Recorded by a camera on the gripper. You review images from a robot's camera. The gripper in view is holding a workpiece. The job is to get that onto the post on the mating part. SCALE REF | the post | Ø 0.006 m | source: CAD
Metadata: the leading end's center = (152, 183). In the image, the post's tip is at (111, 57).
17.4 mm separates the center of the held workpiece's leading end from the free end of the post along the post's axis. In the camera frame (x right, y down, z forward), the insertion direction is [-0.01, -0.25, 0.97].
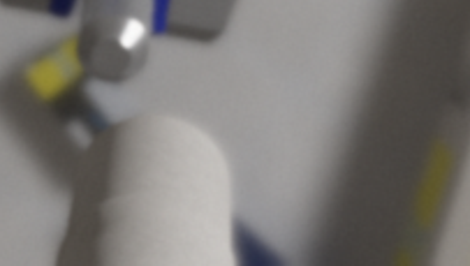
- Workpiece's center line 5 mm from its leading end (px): (149, 221)
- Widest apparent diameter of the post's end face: 40 px
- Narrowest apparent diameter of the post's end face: 37 px
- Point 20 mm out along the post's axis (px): (97, 189)
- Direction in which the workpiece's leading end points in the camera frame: [0.01, -0.24, 0.97]
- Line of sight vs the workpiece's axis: 29°
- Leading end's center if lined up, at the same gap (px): (99, 169)
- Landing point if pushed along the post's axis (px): (157, 70)
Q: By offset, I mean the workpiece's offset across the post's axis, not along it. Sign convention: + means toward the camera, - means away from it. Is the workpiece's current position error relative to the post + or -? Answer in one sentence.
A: The error is -.
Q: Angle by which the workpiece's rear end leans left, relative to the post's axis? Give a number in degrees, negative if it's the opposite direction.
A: 1
